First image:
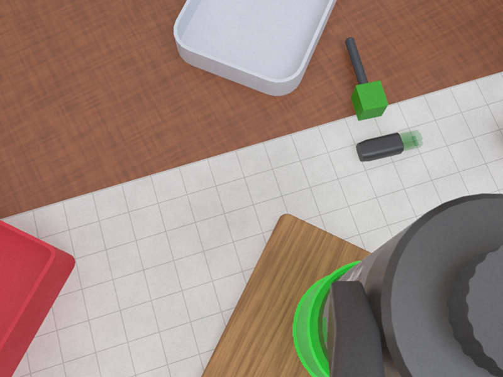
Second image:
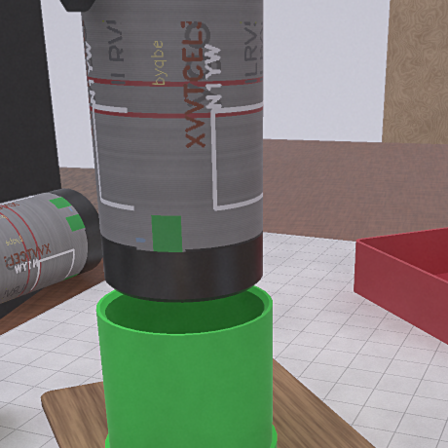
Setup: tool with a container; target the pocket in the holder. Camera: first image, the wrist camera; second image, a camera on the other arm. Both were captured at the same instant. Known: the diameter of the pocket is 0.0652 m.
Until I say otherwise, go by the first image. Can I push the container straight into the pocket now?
Yes. It's lined up and straight, so guide it straight in.
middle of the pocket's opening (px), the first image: (376, 328)
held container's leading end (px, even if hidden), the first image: (380, 328)
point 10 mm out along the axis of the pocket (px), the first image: (381, 328)
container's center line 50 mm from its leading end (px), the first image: (411, 324)
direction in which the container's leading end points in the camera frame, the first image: [0.00, 0.29, 0.96]
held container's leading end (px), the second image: (184, 278)
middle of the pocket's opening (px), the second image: (185, 302)
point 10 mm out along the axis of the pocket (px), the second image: (184, 279)
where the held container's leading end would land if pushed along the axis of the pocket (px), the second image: (186, 302)
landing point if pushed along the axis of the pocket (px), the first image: (375, 328)
